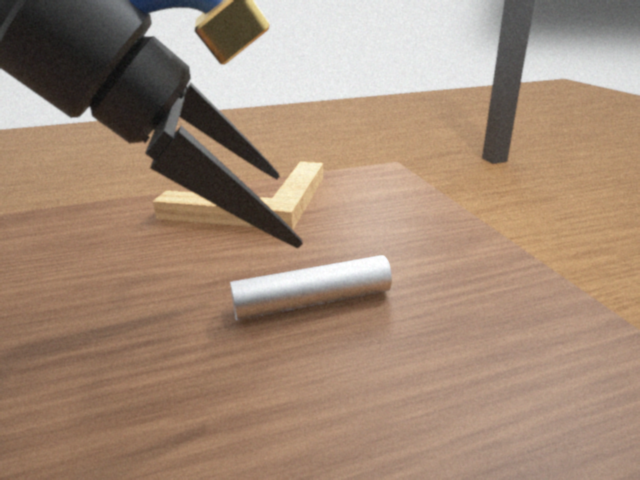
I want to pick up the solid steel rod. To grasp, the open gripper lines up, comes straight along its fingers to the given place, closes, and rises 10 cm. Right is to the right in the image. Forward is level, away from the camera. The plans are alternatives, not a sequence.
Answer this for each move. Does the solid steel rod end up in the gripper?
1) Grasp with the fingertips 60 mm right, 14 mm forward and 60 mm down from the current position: No.
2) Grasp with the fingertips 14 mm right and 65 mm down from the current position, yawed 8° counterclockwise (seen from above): Yes.
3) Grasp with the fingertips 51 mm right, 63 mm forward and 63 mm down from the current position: No.
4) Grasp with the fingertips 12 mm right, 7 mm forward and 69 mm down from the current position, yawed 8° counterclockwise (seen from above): Yes.
